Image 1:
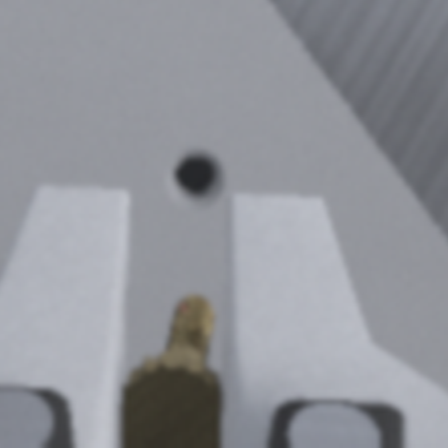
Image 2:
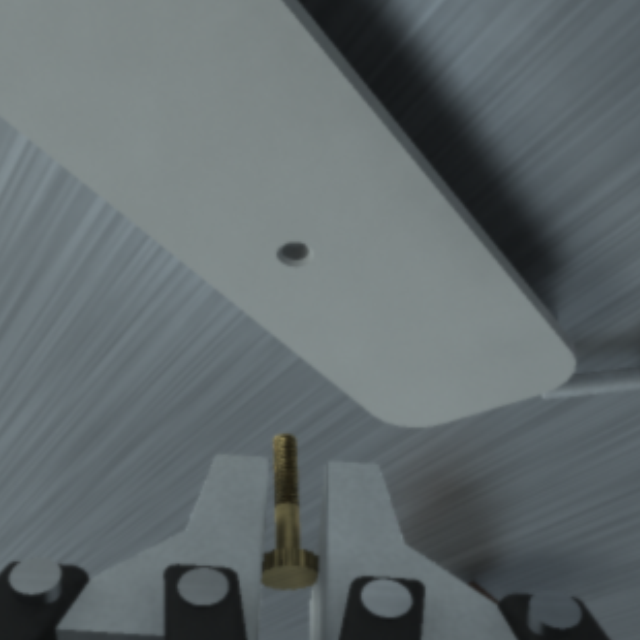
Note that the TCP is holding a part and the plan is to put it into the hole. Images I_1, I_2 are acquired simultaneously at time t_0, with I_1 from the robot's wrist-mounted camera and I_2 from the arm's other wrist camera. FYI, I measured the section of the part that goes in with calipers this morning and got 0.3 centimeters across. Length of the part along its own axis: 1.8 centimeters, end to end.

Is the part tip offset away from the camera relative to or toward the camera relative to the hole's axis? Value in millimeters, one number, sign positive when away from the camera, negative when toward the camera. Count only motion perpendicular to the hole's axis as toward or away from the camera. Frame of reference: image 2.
-2.0
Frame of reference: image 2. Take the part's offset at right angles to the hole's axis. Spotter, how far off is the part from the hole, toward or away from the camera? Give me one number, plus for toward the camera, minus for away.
+2.0 mm
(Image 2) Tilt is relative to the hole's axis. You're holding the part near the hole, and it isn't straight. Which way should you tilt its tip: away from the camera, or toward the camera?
toward
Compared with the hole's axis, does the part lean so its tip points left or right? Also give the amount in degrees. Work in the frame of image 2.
4° left
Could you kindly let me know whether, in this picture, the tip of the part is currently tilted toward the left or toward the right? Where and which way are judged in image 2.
The tip is tilted toward the left.
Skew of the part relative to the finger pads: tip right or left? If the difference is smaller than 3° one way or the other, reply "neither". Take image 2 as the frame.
left
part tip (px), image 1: (194, 314)
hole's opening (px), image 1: (195, 179)
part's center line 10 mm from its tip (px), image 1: (183, 370)
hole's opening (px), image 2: (295, 254)
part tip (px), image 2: (284, 439)
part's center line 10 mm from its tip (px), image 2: (287, 511)
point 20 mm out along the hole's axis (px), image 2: (288, 373)
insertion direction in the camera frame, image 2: [0.06, -0.88, 0.47]
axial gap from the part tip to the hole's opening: 30.9 mm
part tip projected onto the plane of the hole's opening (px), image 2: (296, 245)
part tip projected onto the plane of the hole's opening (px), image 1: (194, 202)
